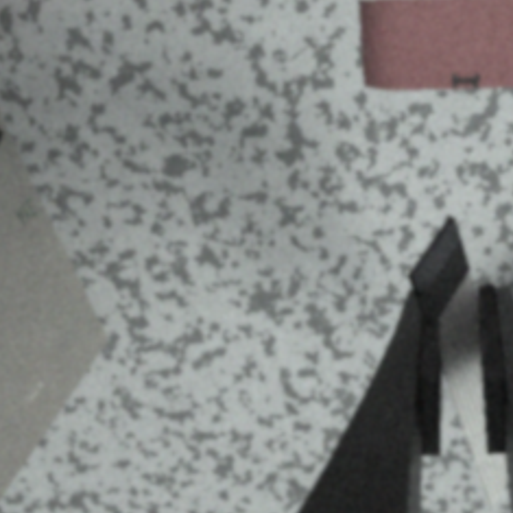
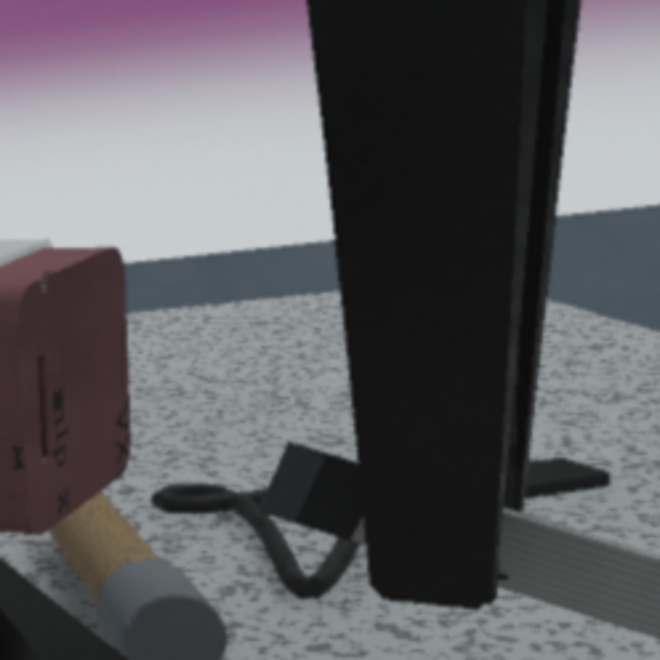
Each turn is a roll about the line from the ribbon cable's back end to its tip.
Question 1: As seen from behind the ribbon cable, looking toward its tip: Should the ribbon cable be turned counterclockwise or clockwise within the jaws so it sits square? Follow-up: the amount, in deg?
clockwise, 28°
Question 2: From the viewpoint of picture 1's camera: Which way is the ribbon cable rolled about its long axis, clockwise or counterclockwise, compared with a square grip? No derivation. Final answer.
clockwise
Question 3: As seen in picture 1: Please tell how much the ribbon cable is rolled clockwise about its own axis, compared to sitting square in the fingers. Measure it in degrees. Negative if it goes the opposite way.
+28
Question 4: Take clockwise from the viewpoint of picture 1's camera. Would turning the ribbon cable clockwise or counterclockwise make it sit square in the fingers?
counterclockwise
